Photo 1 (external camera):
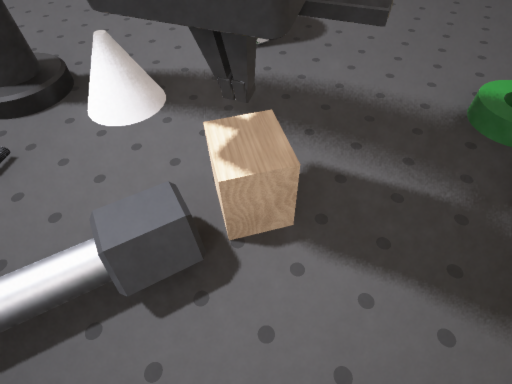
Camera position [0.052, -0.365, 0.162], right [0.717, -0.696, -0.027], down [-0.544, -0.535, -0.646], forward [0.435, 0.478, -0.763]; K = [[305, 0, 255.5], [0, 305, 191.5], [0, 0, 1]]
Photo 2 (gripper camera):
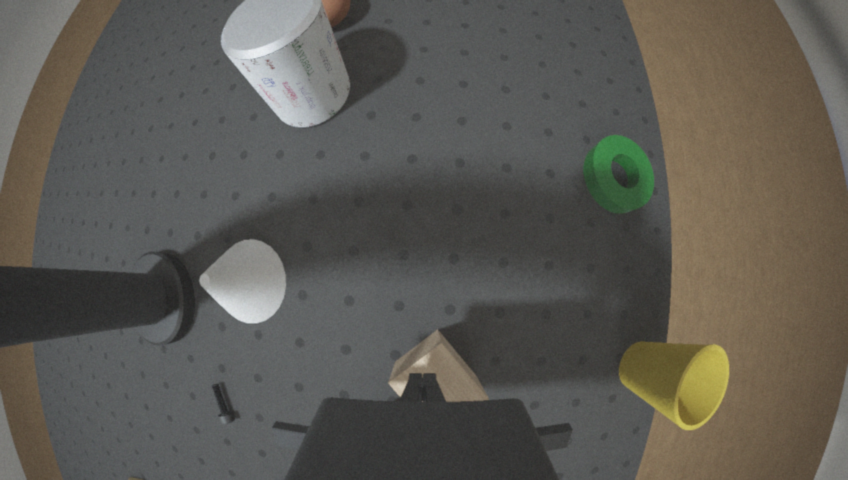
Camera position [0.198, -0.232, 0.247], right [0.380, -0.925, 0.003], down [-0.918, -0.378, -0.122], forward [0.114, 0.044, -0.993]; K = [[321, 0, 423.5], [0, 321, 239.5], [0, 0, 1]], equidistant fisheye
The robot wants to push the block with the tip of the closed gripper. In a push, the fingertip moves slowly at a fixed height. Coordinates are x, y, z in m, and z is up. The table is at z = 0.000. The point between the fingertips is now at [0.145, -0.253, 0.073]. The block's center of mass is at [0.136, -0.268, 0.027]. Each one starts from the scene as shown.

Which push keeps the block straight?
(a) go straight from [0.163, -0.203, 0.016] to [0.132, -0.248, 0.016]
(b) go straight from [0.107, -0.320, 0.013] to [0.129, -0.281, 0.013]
(b)

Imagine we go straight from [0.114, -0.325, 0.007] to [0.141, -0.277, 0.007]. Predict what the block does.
It slides, and turns counterclockwise by about 15° (seen from above).

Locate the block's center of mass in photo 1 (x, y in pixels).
[250, 175]

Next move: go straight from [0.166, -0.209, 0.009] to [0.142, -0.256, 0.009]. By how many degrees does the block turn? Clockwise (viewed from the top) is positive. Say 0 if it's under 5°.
0

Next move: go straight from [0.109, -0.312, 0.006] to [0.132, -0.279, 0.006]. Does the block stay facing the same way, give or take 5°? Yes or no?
Yes

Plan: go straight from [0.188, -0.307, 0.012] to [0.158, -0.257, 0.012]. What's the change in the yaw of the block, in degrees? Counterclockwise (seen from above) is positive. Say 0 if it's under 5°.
39
